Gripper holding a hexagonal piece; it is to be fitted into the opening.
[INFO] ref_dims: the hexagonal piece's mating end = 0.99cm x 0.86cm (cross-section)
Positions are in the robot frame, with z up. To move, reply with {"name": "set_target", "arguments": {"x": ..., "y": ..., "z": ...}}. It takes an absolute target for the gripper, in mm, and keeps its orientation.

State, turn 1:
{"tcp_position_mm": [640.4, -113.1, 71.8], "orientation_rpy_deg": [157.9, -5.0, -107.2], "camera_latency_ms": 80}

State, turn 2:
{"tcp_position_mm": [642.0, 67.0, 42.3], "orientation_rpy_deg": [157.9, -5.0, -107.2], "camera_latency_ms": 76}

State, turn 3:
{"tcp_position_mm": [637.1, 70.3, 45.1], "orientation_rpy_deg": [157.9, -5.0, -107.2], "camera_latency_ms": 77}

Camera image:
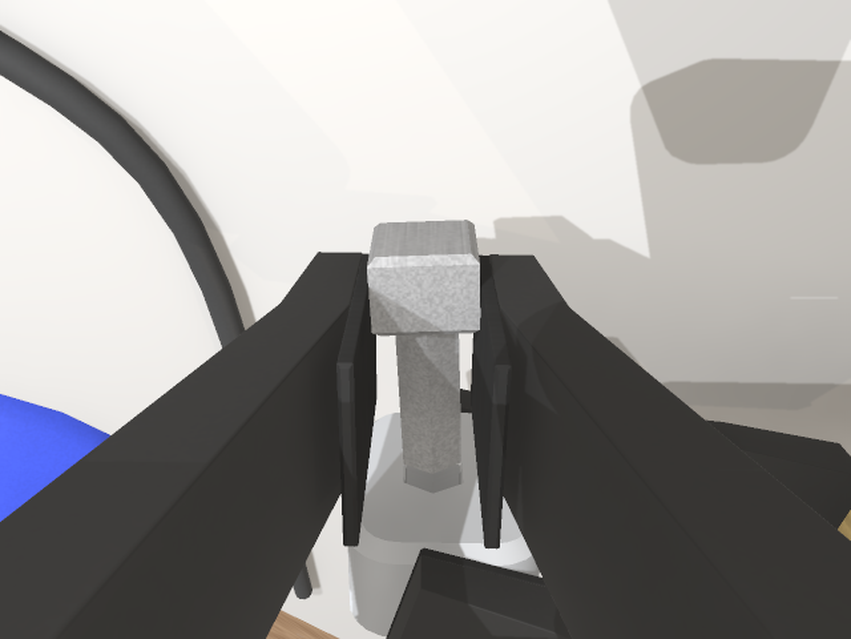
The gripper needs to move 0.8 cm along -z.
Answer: {"name": "set_target", "arguments": {"x": 637.1, "y": 70.3, "z": 37.1}}

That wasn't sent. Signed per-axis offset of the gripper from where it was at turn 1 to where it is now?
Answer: [-3.3, 183.4, -26.7]
